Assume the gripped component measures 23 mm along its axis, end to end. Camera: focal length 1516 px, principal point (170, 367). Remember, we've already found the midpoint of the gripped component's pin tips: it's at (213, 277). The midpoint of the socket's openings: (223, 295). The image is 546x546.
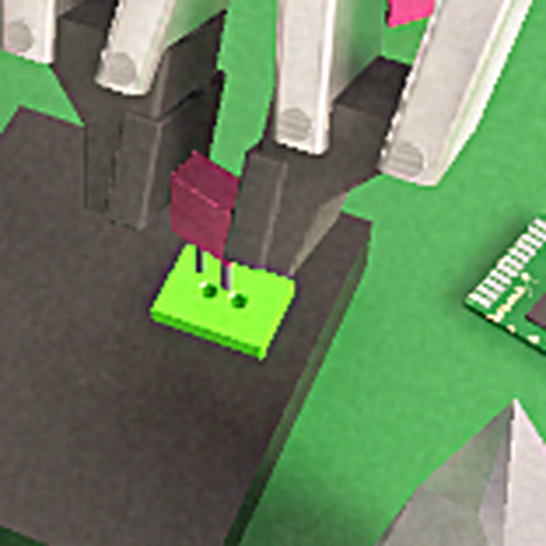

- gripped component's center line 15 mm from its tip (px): (213, 217)
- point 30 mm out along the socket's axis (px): (224, 177)
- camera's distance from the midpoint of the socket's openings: 24.4 cm
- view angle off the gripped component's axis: 35 degrees
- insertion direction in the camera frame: [0.03, 0.52, 0.85]
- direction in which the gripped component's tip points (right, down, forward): [0.03, 0.52, 0.85]
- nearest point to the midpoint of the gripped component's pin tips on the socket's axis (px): (223, 256)
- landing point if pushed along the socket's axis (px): (213, 314)

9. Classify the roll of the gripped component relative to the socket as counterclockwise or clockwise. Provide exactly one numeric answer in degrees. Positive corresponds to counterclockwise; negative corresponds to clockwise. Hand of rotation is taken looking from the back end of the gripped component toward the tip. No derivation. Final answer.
-16

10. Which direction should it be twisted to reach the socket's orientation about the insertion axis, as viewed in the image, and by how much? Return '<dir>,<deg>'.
counterclockwise,16

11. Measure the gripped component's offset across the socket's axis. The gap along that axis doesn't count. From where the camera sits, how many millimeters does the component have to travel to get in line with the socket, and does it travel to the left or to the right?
1.6 mm, to the right

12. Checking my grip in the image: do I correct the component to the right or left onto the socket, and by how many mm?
Right, 1.6 mm

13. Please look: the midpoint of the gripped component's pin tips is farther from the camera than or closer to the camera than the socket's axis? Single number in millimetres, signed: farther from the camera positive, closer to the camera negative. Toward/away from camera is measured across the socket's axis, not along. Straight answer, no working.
-3.8

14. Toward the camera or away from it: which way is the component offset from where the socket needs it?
Toward

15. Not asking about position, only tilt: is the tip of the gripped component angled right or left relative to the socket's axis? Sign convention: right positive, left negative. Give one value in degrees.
0
